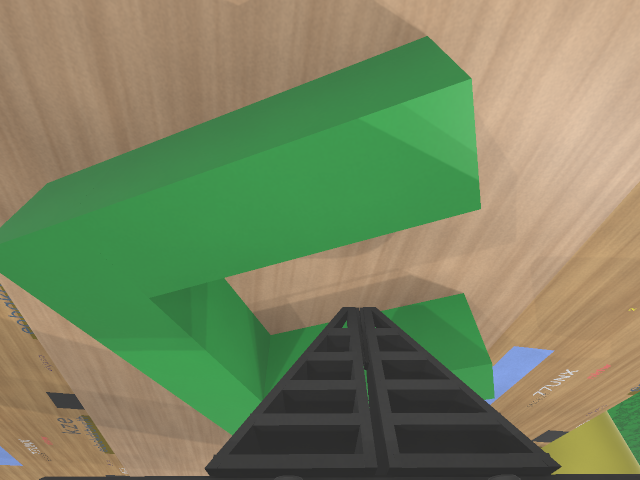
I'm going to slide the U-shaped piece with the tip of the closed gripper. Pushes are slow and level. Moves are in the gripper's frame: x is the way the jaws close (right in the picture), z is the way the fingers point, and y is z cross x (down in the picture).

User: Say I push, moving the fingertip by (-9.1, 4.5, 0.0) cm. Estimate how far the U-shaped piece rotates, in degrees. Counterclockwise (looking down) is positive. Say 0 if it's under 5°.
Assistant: 0
